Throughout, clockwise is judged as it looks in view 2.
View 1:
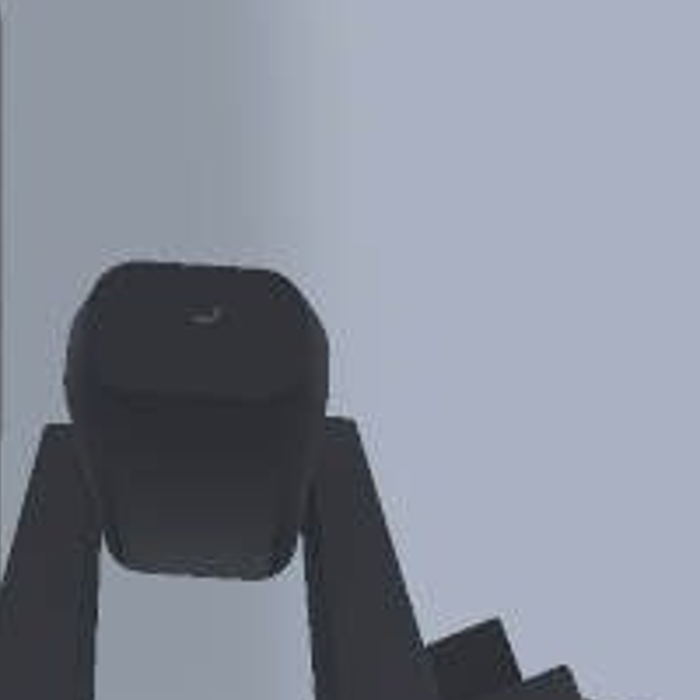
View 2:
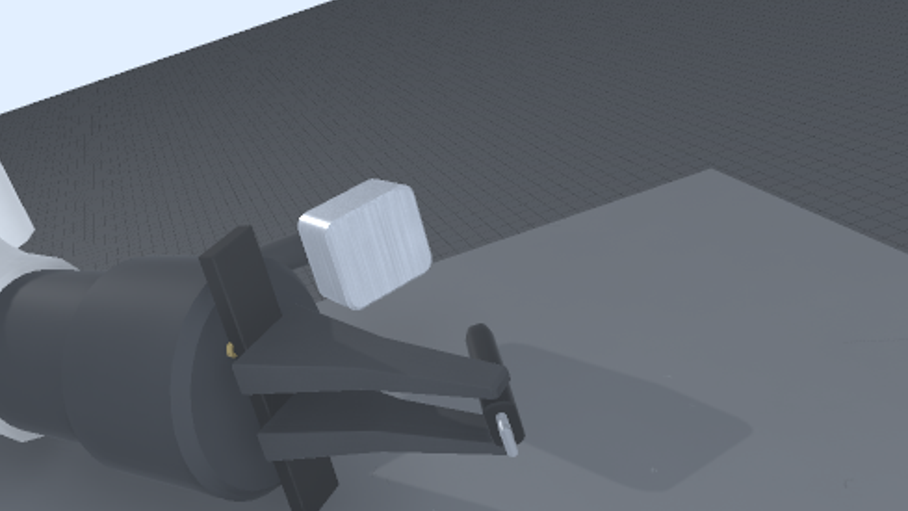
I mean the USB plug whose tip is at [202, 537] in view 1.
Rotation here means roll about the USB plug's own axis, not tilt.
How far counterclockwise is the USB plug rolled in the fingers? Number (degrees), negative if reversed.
5
